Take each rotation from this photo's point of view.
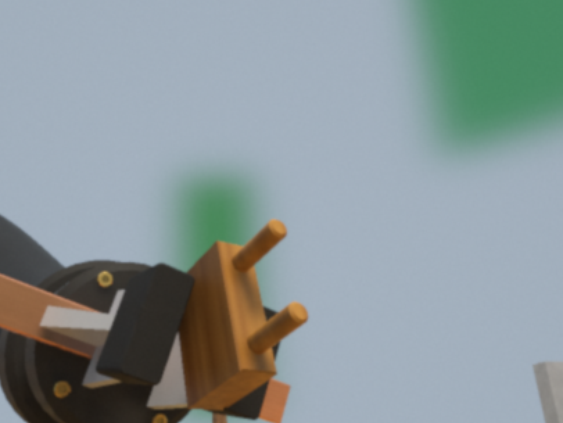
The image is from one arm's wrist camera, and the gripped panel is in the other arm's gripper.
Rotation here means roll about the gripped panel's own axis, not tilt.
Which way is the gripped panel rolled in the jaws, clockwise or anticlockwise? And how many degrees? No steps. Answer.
Anticlockwise, 17.0°
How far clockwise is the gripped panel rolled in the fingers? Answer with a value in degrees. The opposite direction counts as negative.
-17.0
